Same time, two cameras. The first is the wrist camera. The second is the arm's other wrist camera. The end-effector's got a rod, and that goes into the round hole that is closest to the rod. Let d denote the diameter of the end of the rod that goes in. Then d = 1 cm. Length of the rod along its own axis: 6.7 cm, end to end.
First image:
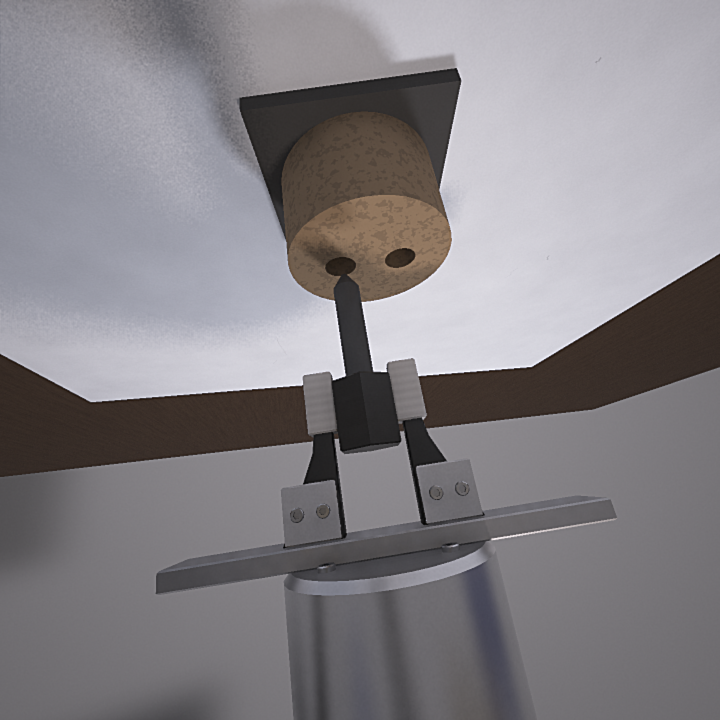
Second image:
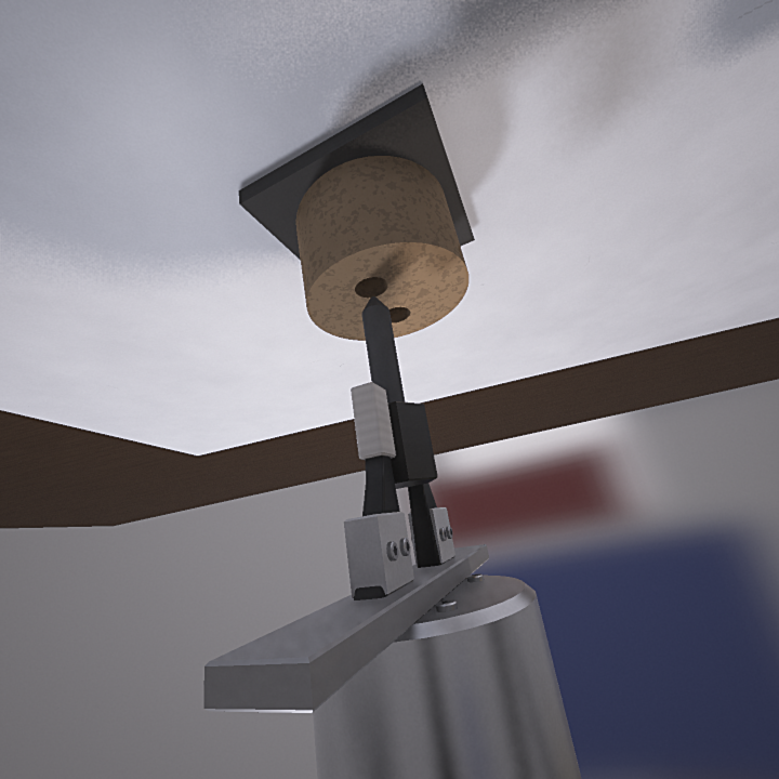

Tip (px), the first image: [344, 275]
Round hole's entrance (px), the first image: [340, 266]
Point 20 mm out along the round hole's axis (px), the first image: [347, 311]
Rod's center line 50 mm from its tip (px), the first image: [363, 399]
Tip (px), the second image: [373, 298]
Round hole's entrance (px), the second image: [371, 287]
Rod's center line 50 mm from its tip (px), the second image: [394, 432]
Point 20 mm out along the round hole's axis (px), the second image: [381, 336]
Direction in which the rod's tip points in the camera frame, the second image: [-0.15, -0.93, 0.32]
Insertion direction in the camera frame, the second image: [-0.18, -0.92, 0.34]
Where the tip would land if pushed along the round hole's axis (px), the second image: [371, 289]
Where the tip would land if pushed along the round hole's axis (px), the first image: [342, 267]
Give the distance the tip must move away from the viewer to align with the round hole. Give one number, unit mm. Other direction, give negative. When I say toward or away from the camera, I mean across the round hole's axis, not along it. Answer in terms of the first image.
-0.4
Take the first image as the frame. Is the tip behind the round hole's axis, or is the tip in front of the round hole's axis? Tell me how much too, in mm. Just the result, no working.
Behind, 0.4 mm
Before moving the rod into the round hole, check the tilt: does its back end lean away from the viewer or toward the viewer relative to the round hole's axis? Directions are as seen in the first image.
Away
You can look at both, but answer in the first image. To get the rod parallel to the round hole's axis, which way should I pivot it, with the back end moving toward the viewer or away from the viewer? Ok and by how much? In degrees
Toward, 2 degrees
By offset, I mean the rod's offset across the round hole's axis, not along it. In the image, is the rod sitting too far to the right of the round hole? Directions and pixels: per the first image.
Yes
